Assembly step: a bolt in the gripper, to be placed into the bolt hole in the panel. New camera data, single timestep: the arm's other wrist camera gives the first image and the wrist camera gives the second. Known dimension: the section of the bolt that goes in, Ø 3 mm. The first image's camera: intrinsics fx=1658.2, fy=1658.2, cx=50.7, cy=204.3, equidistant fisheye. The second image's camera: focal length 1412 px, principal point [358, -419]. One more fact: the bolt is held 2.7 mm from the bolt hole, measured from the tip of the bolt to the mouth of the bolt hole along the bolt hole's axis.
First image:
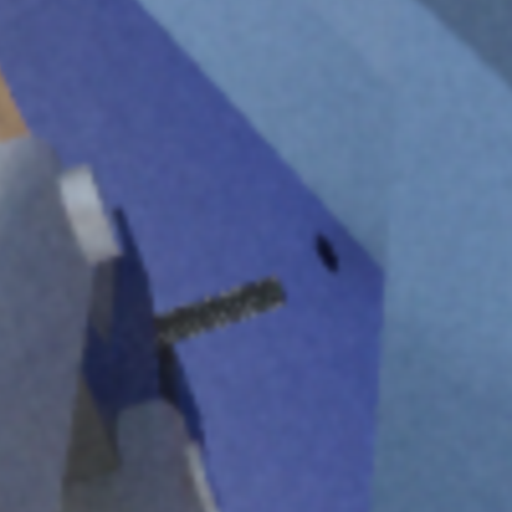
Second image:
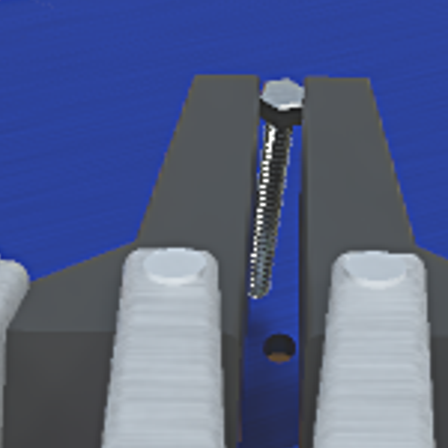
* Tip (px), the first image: [280, 289]
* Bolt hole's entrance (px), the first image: [326, 253]
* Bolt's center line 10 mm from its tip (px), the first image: [164, 329]
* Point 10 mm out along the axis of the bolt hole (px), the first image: [216, 308]
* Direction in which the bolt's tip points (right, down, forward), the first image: [0.94, -0.30, 0.14]
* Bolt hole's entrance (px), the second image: [279, 347]
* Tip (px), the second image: [255, 289]
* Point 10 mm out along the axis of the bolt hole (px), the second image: [282, 277]
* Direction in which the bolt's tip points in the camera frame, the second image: [-0.14, 0.96, 0.24]
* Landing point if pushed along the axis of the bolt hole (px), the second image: [255, 307]
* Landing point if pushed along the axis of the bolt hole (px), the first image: [308, 275]
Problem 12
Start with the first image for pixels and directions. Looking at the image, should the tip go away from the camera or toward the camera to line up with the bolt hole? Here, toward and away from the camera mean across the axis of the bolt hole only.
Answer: Toward
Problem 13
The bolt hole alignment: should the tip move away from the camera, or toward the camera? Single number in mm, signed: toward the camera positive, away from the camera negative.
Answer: 6
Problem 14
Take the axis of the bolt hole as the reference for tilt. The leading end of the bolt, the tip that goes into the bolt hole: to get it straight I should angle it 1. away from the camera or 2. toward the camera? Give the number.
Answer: 1
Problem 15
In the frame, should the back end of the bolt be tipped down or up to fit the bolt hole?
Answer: down
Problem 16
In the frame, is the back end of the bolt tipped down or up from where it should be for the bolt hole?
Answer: up
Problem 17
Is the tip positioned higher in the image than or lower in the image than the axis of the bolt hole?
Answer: Lower
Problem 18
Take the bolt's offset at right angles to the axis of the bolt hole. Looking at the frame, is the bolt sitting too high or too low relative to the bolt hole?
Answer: Too low
